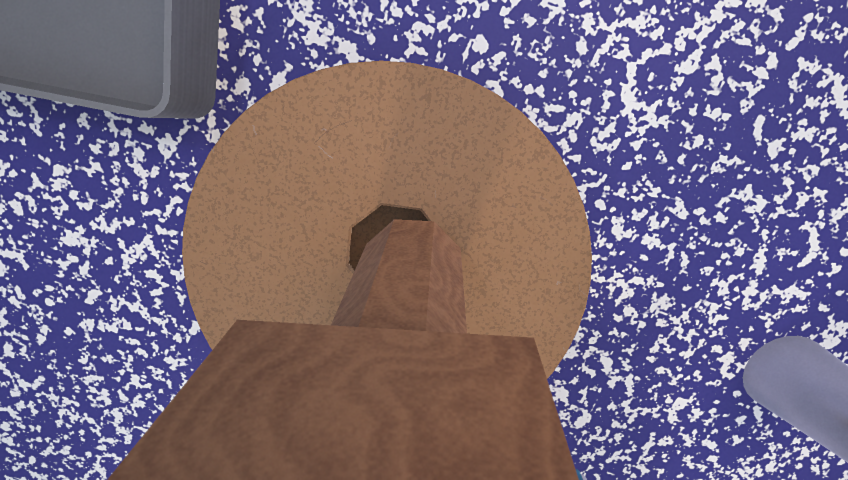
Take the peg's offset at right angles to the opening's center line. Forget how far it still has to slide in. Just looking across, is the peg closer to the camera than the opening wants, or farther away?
farther away

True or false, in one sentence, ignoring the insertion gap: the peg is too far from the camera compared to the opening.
True, it is too far from the camera.

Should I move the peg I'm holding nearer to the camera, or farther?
I should move it nearer.

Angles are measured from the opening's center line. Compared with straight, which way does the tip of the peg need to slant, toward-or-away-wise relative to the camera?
Away from the camera

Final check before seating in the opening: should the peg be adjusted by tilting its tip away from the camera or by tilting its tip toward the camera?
It should be adjusted by tilting its tip 8° away from the camera.

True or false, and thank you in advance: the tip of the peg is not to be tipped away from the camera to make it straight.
False

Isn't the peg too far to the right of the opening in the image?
Yes

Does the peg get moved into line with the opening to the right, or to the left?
left
